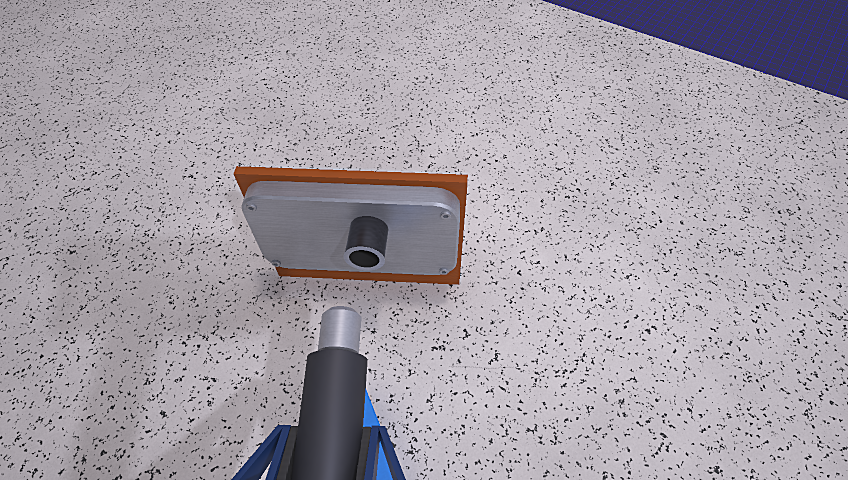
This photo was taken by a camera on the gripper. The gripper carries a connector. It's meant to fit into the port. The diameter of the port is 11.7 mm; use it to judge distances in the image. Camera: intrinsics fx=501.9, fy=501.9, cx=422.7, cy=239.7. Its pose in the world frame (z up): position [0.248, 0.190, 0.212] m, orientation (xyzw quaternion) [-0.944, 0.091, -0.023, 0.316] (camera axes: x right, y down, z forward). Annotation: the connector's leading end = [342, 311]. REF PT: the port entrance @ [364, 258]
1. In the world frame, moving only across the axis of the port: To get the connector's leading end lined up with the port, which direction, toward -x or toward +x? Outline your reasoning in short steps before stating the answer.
Move to the right ≈ 4.2 mm, along [0.95, -0.24, -0.21]
Move further from the camera ≈ 29.1 mm, along [-0.20, 0.05, -0.98]
x: 4.2 × 0.95 + 29.1 × -0.2 = -1.8 mm
Answer: -x
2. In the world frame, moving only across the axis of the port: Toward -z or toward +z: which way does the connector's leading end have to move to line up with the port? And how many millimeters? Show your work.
Move to the right ≈ 4.2 mm, along [0.95, -0.24, -0.21]
Move further from the camera ≈ 29.1 mm, along [-0.20, 0.05, -0.98]
z: 4.2 × -0.21 + 29.1 × -0.98 = -29.4 mm
Answer: -z, 29.4 mm
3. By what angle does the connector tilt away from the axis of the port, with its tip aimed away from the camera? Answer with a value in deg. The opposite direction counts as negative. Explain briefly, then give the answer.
If it were straight, the connector would be seen about 62° from end-on
It's seen about 68° from end-on
Its rear end leans 68 - 62 = 6° further from the camera, so its tip points nearer to the camera
Answer: -6
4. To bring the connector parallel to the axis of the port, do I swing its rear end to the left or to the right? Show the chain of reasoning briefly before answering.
Tip at [342, 311]
30 mm back along its center line: [331, 419]
If it were straight, that would be at [323, 415]
The difference has a component of 8.8 px to the right
At about 3.94 px/mm, that's 8.8 / 3.94 = 2.2 mm
Its rear end leans asin(2.2 / 30) = 4° that way, so its tip points to the left
Answer: left
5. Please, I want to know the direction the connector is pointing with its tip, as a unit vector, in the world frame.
[0.20, 0.97, 0.12]
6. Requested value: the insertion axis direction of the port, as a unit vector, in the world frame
[0.25, 0.97, 0.00]
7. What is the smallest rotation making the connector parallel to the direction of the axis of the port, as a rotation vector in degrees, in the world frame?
[-7, 2, -3]
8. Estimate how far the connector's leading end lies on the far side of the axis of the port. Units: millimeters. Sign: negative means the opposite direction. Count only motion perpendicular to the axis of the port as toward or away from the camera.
-29.1
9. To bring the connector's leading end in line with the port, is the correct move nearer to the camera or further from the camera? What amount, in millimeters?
further, 29.1 mm
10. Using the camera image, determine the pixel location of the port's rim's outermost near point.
[365, 250]
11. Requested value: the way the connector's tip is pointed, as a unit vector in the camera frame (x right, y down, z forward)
[0.01, -0.87, 0.50]
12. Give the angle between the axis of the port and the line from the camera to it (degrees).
56°
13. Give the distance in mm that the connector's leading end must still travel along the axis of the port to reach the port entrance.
38.8 mm
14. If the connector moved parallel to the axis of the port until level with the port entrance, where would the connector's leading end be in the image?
[360, 209]
